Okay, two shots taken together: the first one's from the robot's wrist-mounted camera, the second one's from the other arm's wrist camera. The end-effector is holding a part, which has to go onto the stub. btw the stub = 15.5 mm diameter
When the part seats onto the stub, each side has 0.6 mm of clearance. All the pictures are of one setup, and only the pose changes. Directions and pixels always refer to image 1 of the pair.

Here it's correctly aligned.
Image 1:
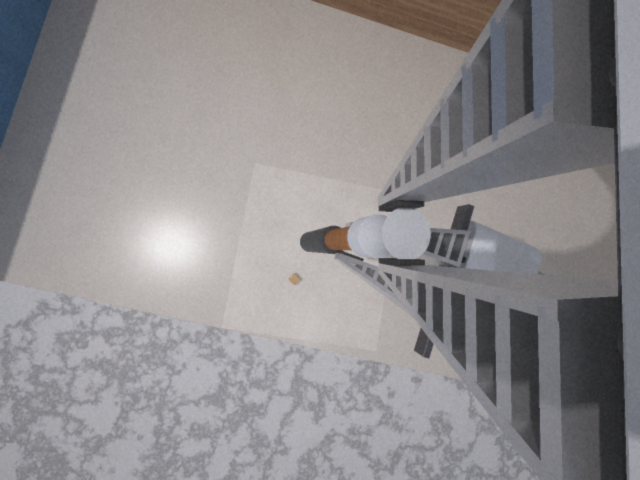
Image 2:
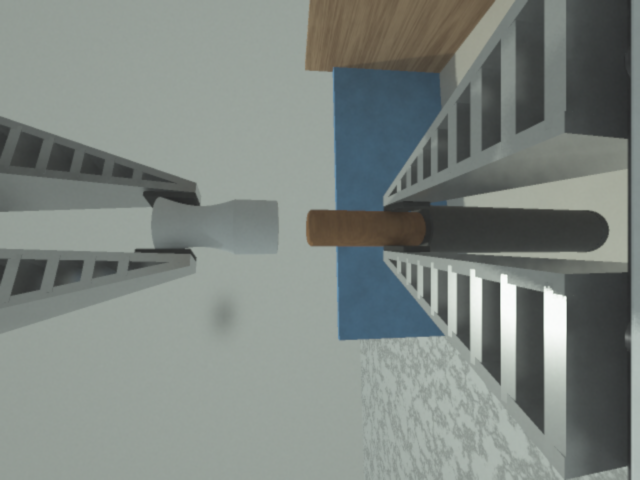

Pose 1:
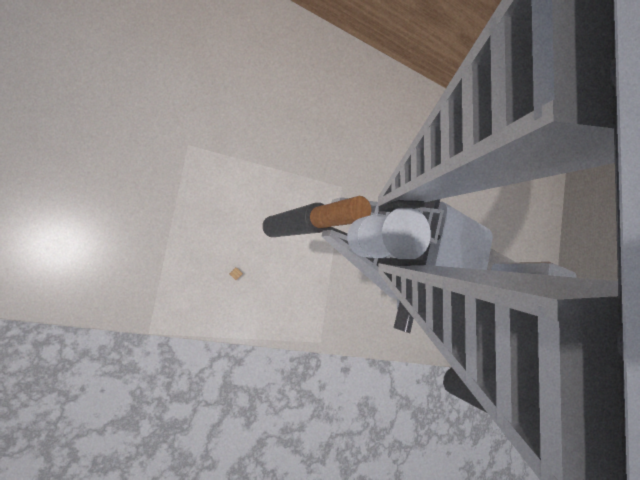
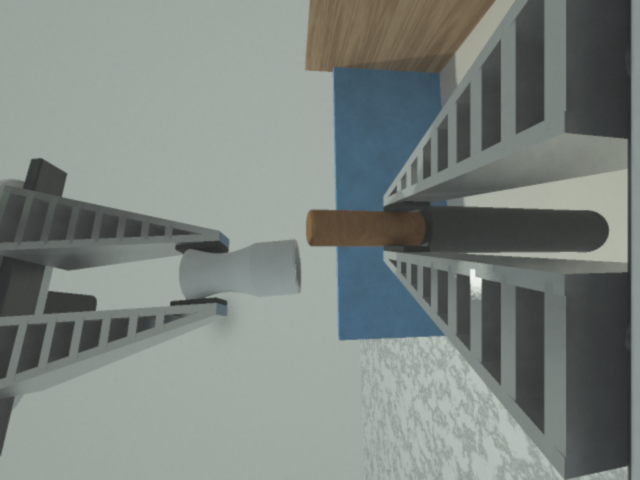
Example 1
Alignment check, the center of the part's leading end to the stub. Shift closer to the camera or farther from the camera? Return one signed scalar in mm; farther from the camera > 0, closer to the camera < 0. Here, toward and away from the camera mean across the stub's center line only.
+3.2

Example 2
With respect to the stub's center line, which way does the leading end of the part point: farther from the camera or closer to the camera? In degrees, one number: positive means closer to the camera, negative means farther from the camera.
-16

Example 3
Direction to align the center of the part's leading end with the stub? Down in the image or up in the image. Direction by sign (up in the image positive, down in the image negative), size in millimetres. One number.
+15.8

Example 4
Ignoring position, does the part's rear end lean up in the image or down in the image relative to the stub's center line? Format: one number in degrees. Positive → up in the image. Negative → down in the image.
+2
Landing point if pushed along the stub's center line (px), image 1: [360, 237]
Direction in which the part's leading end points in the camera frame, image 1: [-0.22, 0.02, 0.97]

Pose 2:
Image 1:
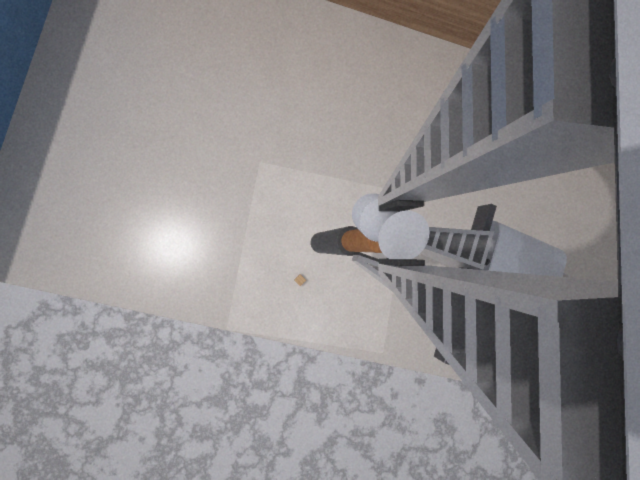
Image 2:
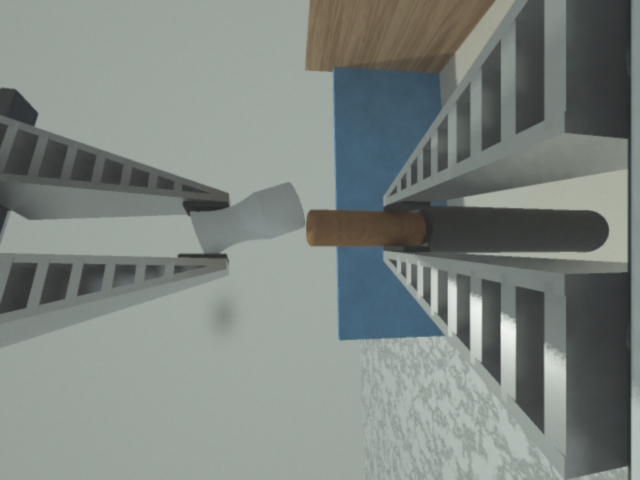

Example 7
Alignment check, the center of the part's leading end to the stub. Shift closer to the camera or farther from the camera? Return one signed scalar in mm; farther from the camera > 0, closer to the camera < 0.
+5.0

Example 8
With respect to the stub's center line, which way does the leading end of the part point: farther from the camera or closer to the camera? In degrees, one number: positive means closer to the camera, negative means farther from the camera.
-8

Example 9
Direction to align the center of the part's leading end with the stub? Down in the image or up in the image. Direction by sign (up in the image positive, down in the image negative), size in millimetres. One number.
-15.1

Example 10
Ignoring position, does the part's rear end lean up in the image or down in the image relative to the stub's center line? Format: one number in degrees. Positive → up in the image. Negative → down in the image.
-18
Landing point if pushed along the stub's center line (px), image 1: [368, 213]
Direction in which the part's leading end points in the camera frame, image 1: [-0.14, -0.31, 0.94]

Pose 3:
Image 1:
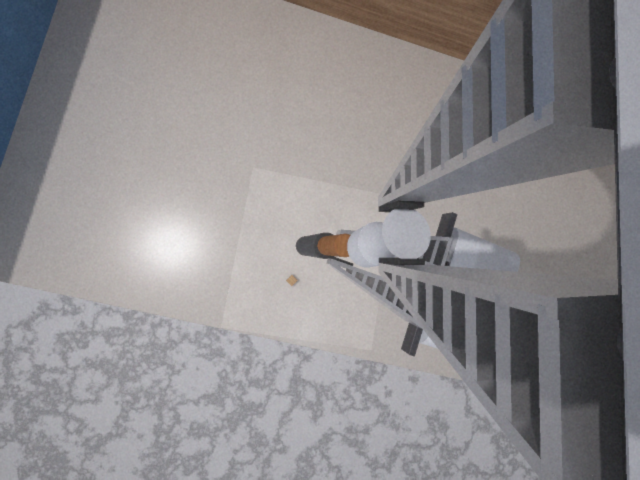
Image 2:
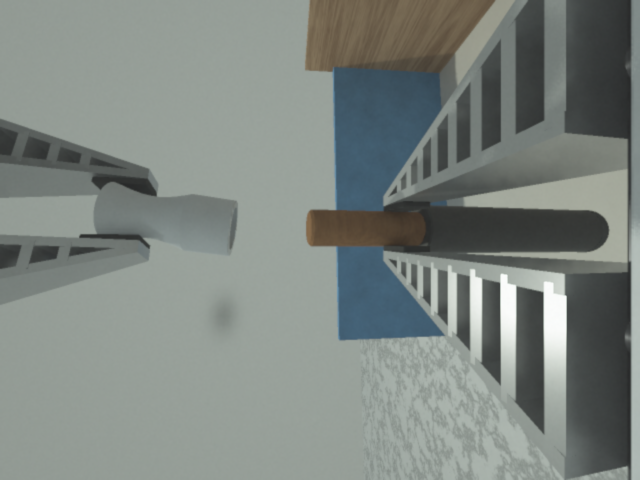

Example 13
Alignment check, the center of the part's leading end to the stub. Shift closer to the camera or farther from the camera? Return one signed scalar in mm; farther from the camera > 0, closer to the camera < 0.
-1.5

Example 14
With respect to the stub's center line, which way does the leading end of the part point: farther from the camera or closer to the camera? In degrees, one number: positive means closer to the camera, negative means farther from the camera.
0

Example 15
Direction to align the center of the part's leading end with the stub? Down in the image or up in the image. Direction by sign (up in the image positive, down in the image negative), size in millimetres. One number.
+1.3

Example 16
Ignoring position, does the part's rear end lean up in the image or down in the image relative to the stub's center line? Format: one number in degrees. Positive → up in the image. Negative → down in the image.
+8
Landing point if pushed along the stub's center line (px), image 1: [348, 247]
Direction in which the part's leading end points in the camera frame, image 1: [-0.23, 0.16, 0.96]

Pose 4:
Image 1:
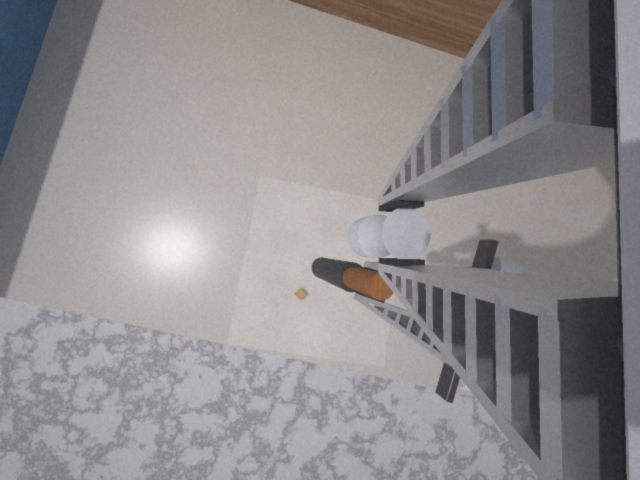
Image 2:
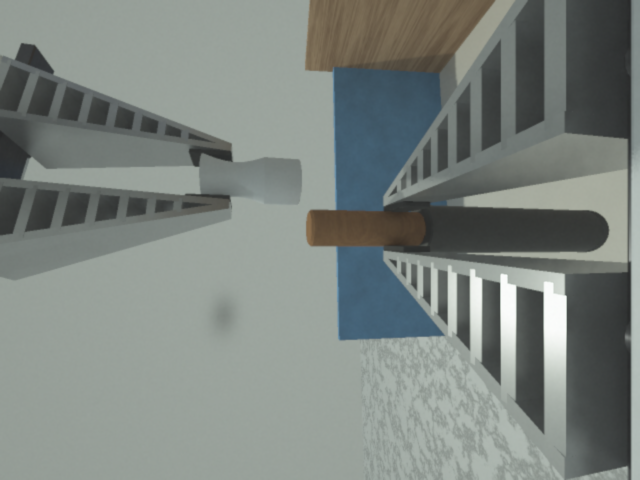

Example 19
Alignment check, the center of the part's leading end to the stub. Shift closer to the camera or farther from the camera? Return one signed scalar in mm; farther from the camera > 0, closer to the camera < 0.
+14.1

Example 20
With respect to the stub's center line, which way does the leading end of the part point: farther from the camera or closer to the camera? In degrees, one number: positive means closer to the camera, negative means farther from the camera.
0

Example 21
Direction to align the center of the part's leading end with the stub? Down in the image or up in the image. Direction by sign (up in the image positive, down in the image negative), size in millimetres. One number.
-26.1

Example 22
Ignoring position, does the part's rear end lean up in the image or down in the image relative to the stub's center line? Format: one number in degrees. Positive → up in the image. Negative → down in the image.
0
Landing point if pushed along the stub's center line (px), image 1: [365, 237]
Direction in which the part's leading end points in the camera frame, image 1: [-0.22, 0.02, 0.97]

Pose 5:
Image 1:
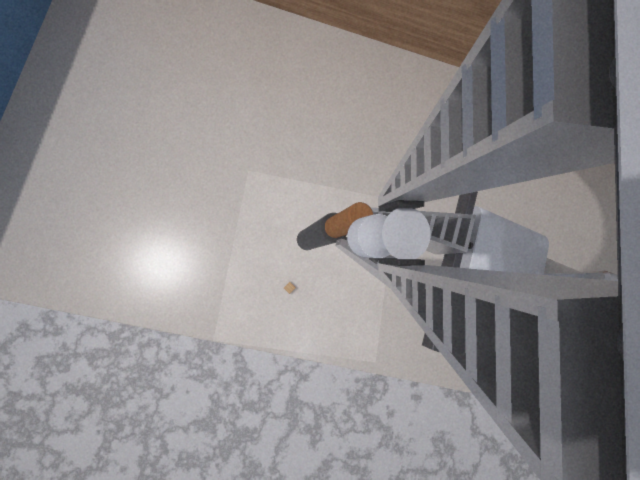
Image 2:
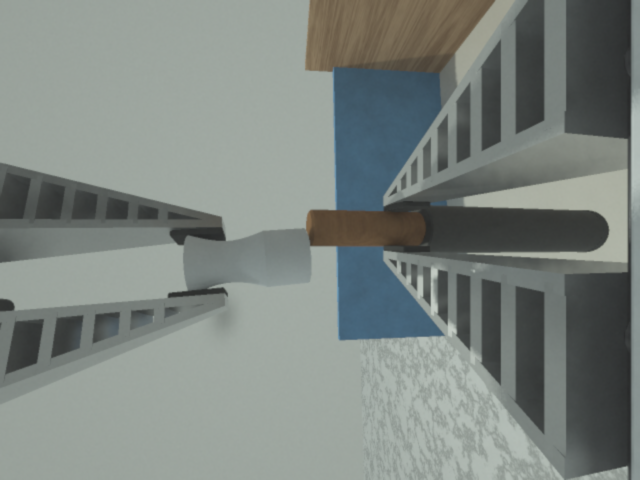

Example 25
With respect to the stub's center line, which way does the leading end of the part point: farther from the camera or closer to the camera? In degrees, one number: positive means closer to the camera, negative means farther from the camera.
-3

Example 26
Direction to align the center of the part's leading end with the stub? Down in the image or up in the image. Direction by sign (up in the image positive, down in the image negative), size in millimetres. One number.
+12.2

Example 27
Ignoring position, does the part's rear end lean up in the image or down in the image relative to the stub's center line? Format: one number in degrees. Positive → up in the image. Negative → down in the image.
-3
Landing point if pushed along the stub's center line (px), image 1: [364, 237]
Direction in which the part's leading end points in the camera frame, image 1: [-0.22, 0.02, 0.97]
